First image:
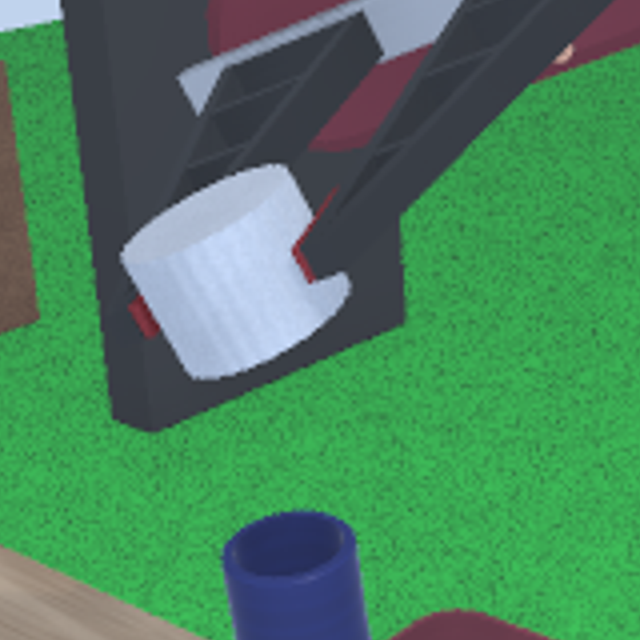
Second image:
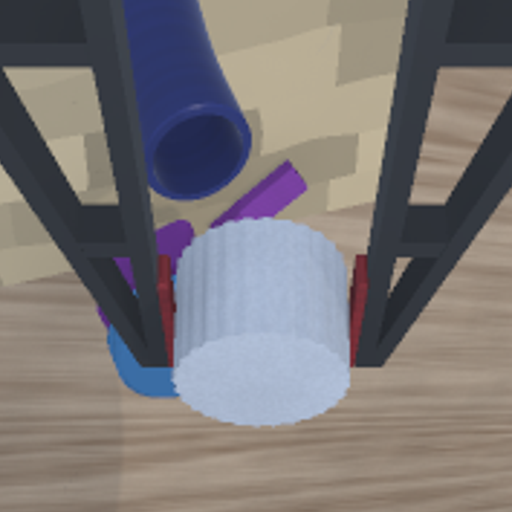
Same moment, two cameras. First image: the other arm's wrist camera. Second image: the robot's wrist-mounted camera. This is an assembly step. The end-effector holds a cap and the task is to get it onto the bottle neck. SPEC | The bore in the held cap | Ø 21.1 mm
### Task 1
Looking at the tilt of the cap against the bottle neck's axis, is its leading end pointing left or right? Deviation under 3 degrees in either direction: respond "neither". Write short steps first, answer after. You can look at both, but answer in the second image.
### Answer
Leading end at (261, 276)
10 mm back along its center line: (261, 333)
If it were straight, that would be at (284, 327)
The difference has a component of 23.4 px left
At about 6.87 px/mm, that's 23.4 / 6.87 = 3.4 mm
Its back end leans asin(3.4 / 10) = 20° that way, so its leading end points right
Answer: Right

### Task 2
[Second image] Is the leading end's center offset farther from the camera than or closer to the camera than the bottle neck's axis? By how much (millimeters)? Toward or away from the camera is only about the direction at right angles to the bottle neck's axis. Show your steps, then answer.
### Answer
The second image: leading end at (261, 276), bottle neck at (198, 156)
The first image: leading end at (268, 325), bottle neck at (288, 545)
Let g be the gap along the axis, d the offset away from the second image's camera, and s the offset to the right in the second image
s ≈ 1.2 mm
In the second image it looks 18.8 mm out along the axis: 0.7 g + 0.71 d = 18.8
In the first image it looks 30.2 mm out along the axis: 0.85 g - 0.52 d - 0.08 s = 30.2
Solving: g = 32.3 mm, d = -5.4 mm
Answer: Closer, 5.4 mm
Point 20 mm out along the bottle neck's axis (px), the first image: (268, 423)
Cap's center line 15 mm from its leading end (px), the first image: (216, 234)
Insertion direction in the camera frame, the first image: [0.10, 0.91, 0.40]
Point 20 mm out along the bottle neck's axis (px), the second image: (237, 242)
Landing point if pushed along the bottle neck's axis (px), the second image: (194, 129)
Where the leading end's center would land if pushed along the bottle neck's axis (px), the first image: (299, 524)

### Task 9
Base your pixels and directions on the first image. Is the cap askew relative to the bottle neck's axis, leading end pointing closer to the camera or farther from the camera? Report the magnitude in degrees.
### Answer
Closer, 5 degrees

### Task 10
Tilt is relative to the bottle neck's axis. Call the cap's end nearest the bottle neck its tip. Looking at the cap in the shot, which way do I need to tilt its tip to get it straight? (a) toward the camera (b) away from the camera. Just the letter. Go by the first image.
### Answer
b

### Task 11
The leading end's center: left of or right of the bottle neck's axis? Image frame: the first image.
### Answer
Right

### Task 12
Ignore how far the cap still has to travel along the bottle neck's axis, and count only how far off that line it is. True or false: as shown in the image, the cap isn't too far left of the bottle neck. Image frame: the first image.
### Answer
True
